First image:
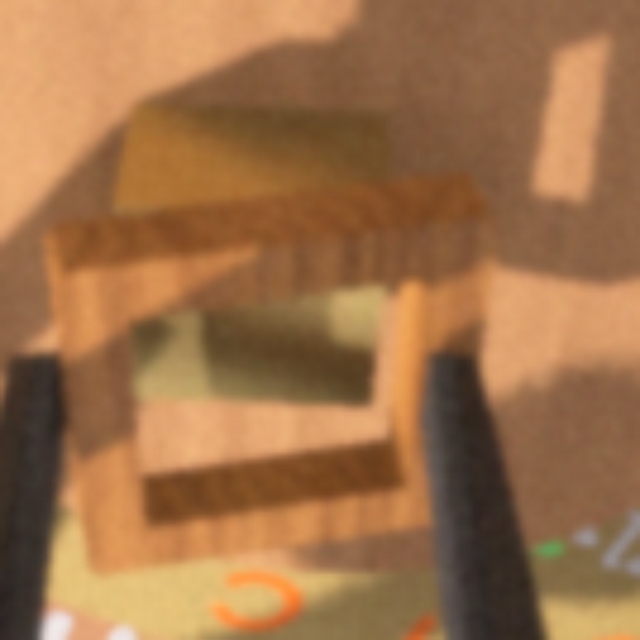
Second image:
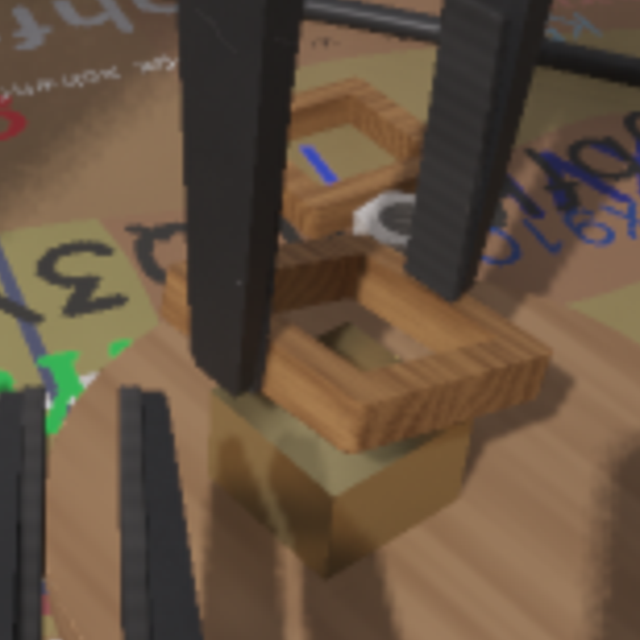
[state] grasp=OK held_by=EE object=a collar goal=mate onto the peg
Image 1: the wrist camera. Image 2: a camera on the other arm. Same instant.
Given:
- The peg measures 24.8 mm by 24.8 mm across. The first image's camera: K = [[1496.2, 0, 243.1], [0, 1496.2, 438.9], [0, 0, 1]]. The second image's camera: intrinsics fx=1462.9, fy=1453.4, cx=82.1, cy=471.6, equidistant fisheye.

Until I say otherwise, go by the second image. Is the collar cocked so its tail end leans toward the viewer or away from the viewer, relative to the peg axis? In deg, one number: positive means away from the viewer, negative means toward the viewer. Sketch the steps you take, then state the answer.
Leading end at [350, 355]
10 mm back along its center line: [368, 287]
If it were straight, that would be at [356, 294]
The difference has a component of 10.6 px away from the viewer
At about 4.77 px/mm, that's 10.6 / 4.77 = 2.2 mm
Its tail end leans asin(2.2 / 10) = 13° that way, so its leading end points toward the viewer
Answer: 13
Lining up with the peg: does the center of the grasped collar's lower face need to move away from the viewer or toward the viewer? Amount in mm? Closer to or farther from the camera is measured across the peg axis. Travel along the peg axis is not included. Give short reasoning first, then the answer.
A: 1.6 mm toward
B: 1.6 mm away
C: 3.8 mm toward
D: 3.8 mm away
The second image: leading end at [350, 355], peg at [342, 403]
The first image: leading end at [263, 359], peg at [251, 313]
Let g be the gap along the axis, d the offset away from the second image's camera, and s the offset to the right in the second image
s ≈ 0.5 mm
In the second image it looks 6.2 mm out along the axis: 0.75 g + 0.66 d = 6.2
In the first image it looks 4.1 mm out along the axis: 0.68 g - 0.54 d + 0.5 s = 4.1
Solving: g = 6.9 mm, d = 1.6 mm
Answer: A
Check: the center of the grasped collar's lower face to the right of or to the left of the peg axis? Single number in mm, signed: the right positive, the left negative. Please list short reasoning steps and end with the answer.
Leading end at [350, 355], peg at [342, 403]
Gap along the axis ≈ 6.9 mm
Pushed straight on, it lands at [346, 395]
Its miss has a component of 3.5 px to the right
Scale that way ≈ 7.58 px/mm
Offset = 3.5 / 7.58 = 0.5 mm
Answer: 0.5
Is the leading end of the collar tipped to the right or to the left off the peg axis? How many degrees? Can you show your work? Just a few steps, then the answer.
Leading end at [350, 355]
10 mm back along its center line: [368, 287]
If it were straight, that would be at [356, 294]
The difference has a component of 11.1 px to the right
At about 7.98 px/mm, that's 11.1 / 7.98 = 1.4 mm
Its tail end leans asin(1.4 / 10) = 8° that way, so its leading end points to the left
Answer: Left, 8 degrees
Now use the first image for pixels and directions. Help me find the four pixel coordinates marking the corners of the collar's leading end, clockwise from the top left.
[43, 221], [475, 167], [438, 469], [80, 524]
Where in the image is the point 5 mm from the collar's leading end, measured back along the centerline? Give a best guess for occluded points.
[274, 395]
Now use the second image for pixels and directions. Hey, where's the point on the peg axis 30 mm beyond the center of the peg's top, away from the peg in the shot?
[360, 214]
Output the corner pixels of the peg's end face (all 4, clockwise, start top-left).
[209, 390], [348, 321], [474, 415], [334, 496]
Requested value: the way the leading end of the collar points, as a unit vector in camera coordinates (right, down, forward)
[-0.14, 0.83, 0.54]
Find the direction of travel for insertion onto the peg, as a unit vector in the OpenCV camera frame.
[0.04, 0.71, 0.70]
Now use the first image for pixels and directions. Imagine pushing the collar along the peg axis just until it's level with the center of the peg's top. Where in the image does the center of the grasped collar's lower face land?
[266, 308]
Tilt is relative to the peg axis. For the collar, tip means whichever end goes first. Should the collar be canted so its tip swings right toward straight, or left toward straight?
Right
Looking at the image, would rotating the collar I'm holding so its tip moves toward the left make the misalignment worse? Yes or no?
Yes
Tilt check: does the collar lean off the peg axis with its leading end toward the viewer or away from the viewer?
Away
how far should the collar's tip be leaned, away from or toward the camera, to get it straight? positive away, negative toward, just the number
-4°
